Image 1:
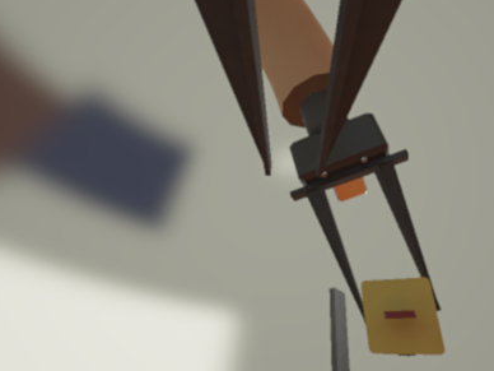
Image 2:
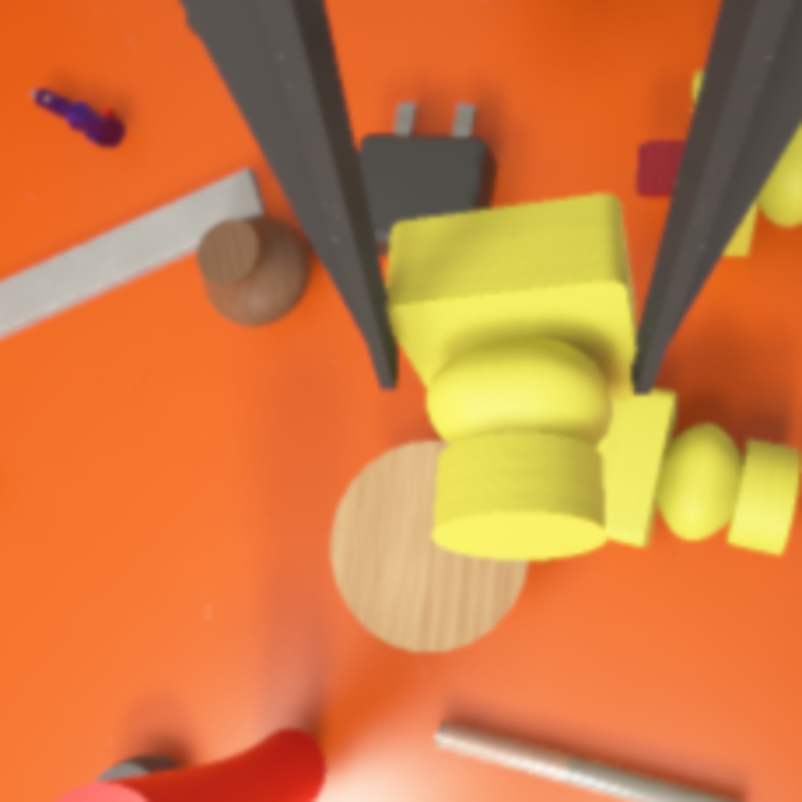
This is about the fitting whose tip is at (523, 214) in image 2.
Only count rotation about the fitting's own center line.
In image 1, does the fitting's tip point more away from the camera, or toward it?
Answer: toward
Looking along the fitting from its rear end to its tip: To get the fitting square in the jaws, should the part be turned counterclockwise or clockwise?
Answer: clockwise
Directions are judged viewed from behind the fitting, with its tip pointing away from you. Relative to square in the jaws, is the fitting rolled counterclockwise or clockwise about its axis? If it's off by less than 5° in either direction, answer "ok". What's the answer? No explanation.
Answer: counterclockwise
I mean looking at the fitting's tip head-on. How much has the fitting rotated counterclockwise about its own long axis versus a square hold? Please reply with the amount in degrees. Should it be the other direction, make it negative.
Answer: -12
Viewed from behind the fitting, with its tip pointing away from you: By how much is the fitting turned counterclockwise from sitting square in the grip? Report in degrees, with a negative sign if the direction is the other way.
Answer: 12
